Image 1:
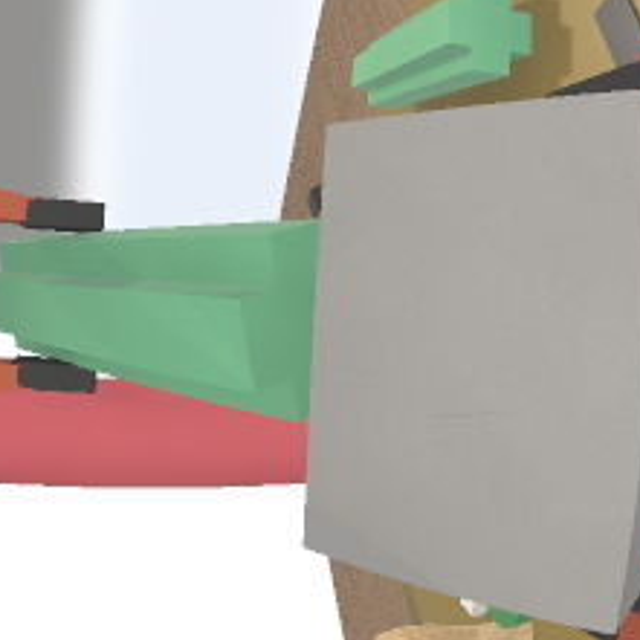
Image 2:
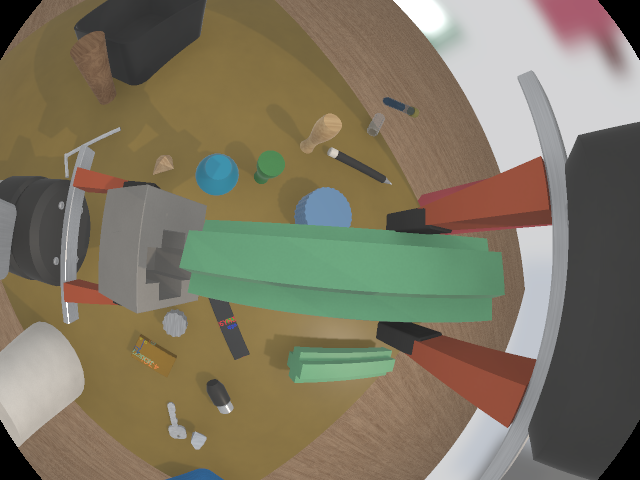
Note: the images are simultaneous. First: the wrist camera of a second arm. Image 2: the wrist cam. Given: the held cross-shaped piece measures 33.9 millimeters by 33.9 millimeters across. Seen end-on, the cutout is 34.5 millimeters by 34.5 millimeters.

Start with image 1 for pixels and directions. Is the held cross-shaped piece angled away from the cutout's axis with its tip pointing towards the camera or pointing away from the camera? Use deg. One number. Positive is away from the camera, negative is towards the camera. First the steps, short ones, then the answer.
Tip at (315, 318)
50 mm back along its center line: (155, 304)
If it were straight, that would be at (150, 300)
The difference has a component of 4.5 px away from the camera
At about 3.44 px/mm, that's 4.5 / 3.44 = 1.3 mm
Its back end leans asin(1.3 / 50) = 1° that way, so its tip points towards the camera
Final answer: -1
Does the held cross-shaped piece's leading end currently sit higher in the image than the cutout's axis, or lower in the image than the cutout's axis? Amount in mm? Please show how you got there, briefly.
Tip at (315, 318), cutout at (406, 293)
Gap along the axis ≈ 20.6 mm
Pushed straight in, it lands at (413, 327)
Its miss has a component of 33.8 px down in the image
Scale that way ≈ 6.28 px/mm
Offset = 33.8 / 6.28 = 5.4 mm
Final answer: 5.4 mm lower
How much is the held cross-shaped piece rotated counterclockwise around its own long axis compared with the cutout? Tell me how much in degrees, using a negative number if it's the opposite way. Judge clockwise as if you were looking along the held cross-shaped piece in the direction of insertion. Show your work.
Across its tip, its midline runs from (302, 225) to (328, 406)
Matched to the cutout, that would run from (319, 224) to (311, 412)
So it's rolled about 16° clockwise
Final answer: -16
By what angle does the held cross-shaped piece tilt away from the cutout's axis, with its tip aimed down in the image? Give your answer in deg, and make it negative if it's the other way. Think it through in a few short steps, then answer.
Tip at (315, 318)
50 mm back along its center line: (155, 304)
If it were straight, that would be at (150, 300)
The difference has a component of 3.6 px down in the image
At about 4.3 px/mm, that's 3.6 / 4.3 = 0.8 mm
Its back end leans asin(0.8 / 50) = 1° that way, so its tip points up in the image
Final answer: -1
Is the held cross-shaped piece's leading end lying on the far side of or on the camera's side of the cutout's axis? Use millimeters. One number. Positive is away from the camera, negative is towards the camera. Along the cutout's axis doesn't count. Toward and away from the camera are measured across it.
2.8
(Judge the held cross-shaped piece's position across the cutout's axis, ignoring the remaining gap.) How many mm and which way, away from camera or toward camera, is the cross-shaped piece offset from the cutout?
2.8 mm away from the camera.
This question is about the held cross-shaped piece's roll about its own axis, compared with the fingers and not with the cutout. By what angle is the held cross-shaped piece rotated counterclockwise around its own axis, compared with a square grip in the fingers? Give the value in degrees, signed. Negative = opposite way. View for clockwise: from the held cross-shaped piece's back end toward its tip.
-16
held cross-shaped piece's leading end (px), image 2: (205, 259)
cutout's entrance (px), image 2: (171, 265)
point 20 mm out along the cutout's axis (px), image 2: (200, 271)
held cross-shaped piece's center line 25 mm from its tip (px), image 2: (252, 265)
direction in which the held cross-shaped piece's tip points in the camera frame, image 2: [-0.99, -0.07, 0.14]
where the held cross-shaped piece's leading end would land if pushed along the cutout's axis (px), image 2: (176, 254)
